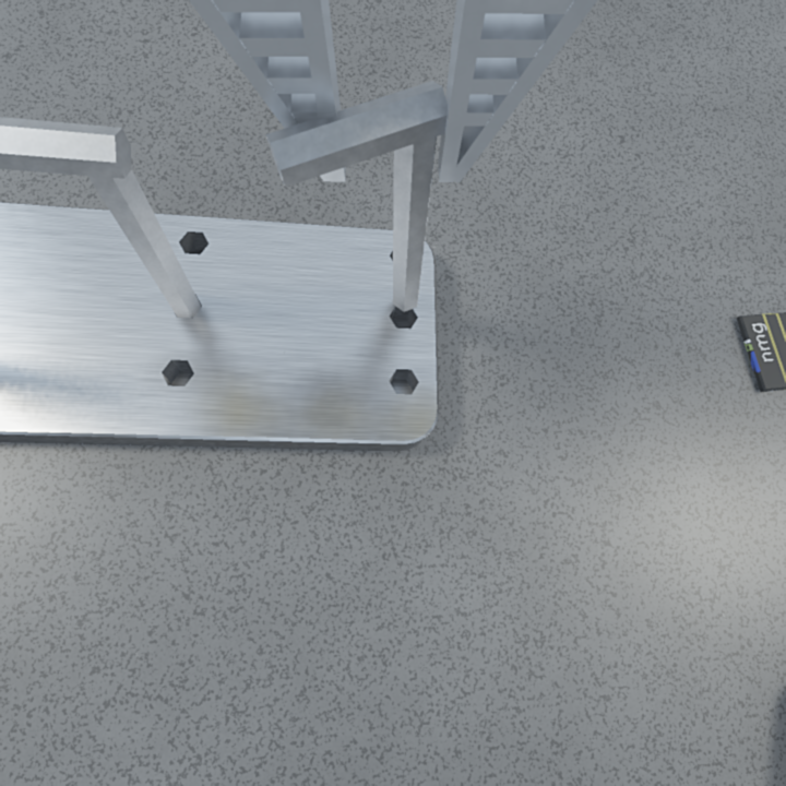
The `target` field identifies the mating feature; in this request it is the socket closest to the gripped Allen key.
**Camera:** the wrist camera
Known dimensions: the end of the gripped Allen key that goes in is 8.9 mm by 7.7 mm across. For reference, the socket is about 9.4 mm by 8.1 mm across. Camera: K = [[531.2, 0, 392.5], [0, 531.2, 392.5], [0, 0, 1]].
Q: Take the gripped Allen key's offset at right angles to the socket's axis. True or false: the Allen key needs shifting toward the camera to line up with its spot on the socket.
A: True
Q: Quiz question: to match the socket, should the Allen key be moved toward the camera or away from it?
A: Toward it
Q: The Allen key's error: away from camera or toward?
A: Away from the camera.
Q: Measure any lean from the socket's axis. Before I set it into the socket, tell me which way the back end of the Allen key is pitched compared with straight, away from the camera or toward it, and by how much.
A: Toward the camera by 3.1°
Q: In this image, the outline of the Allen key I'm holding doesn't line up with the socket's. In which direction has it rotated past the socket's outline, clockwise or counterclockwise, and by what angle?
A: Counterclockwise, 22.0°.
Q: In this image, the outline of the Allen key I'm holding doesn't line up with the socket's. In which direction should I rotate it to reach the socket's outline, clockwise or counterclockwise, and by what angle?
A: Clockwise, 22.0°.
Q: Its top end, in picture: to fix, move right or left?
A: right
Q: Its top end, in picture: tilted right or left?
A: left
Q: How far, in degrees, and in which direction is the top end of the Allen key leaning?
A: 6.0° to the left
